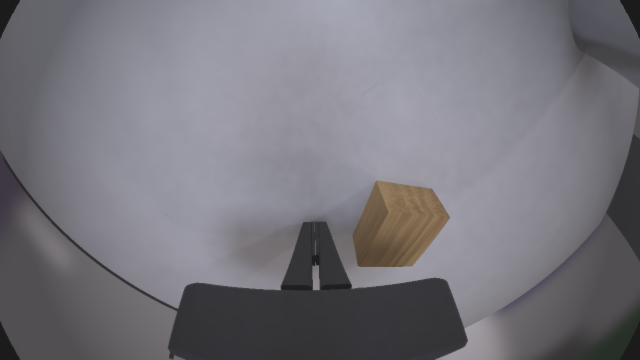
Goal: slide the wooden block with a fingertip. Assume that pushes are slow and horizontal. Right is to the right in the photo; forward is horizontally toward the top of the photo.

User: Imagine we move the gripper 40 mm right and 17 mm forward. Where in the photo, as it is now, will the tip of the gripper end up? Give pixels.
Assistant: (381, 204)

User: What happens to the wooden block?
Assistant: It slides, and turns clockwise by about 20° (seen from above).

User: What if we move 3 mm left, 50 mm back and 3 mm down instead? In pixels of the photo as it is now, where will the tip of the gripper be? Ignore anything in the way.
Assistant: (312, 265)

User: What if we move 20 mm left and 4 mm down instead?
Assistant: (282, 223)
